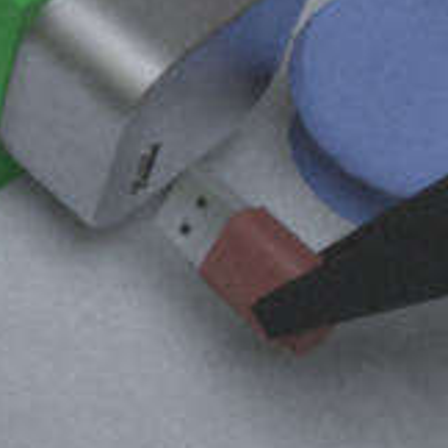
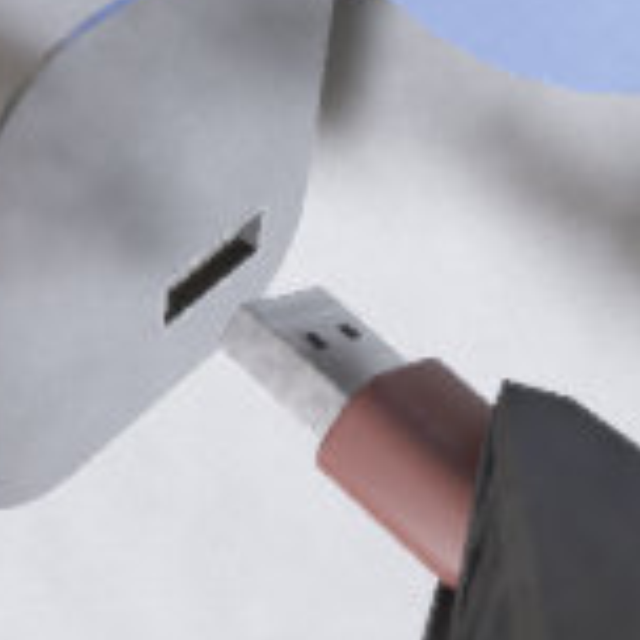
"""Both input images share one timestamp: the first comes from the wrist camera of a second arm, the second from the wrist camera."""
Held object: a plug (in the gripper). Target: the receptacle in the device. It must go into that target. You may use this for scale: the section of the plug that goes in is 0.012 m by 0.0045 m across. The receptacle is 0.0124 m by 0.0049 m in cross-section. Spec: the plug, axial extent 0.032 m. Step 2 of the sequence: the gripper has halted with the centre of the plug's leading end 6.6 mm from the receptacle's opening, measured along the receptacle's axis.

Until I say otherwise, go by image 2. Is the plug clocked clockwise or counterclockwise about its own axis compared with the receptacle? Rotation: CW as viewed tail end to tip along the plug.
clockwise
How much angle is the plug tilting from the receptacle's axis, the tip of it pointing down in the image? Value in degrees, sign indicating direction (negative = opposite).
-9
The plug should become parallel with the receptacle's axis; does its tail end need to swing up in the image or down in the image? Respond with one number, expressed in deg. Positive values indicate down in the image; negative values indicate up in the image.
-9
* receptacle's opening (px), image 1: (144, 168)
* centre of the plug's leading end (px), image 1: (177, 191)
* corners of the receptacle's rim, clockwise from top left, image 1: (143, 153), (163, 137), (146, 183), (126, 198)
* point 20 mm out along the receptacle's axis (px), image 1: (240, 250)
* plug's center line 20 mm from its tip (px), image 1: (266, 274)
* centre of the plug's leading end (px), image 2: (269, 313)
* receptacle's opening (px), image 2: (213, 267)
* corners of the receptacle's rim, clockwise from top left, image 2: (166, 286), (262, 208), (257, 250), (163, 328)
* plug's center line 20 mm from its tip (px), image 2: (448, 473)
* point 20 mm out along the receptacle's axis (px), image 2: (410, 389)
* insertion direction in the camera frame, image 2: [-0.82, -0.47, 0.34]
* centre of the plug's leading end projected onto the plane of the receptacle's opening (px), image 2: (206, 274)
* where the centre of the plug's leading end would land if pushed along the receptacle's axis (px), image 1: (146, 165)
